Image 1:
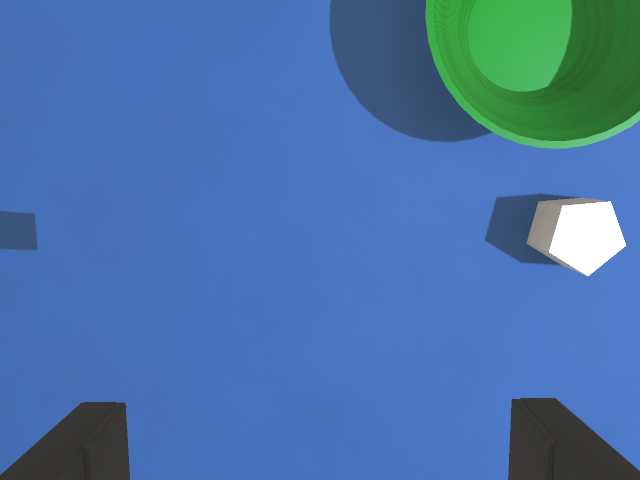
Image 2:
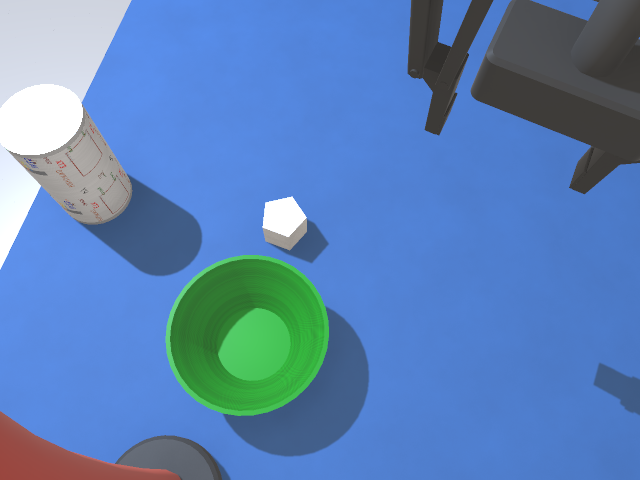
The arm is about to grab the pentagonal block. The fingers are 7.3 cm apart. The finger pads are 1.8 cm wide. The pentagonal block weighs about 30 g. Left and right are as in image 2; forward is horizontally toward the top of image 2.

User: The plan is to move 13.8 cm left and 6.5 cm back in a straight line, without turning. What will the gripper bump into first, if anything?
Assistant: Nothing
